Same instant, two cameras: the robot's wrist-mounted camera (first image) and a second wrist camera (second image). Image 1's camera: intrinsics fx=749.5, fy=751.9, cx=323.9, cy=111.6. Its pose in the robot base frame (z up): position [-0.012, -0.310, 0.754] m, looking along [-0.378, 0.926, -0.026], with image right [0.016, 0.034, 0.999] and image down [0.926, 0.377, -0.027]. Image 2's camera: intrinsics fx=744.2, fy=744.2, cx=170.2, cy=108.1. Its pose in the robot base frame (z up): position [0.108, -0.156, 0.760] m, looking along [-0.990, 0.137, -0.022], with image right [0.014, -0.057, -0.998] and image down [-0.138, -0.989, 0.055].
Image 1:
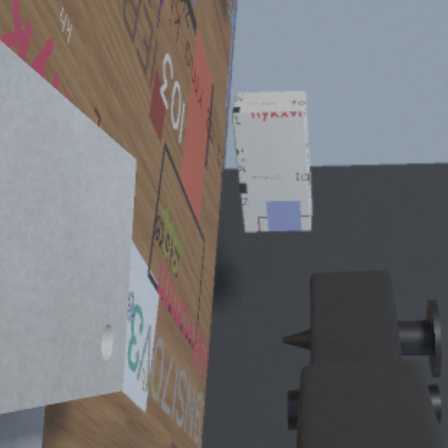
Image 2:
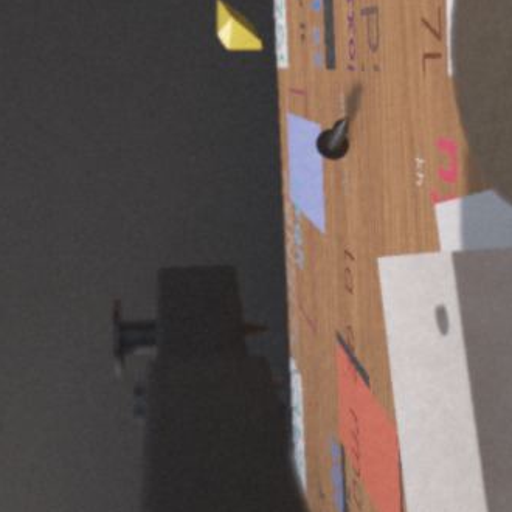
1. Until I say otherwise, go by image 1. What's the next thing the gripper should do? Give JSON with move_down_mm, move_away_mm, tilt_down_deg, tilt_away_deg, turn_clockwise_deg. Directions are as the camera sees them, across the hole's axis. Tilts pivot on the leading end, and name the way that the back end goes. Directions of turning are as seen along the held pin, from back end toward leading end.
{"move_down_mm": -0.2, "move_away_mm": 0.1, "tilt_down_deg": 0, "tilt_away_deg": 0, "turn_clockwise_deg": 0}
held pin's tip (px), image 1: (282, 340)
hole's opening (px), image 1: (107, 342)
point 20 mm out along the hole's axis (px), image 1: (223, 340)
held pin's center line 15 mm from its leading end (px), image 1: (370, 338)
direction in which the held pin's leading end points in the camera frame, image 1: [-1.00, 0.03, 0.02]
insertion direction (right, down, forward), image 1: [-1.00, 0.03, 0.03]
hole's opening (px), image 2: (441, 317)
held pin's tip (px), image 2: (268, 328)
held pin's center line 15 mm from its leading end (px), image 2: (181, 334)
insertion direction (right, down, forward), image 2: [1.00, -0.05, 0.02]
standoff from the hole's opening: 3.02 cm
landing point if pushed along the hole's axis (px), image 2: (442, 318)
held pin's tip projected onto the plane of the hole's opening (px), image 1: (107, 343)
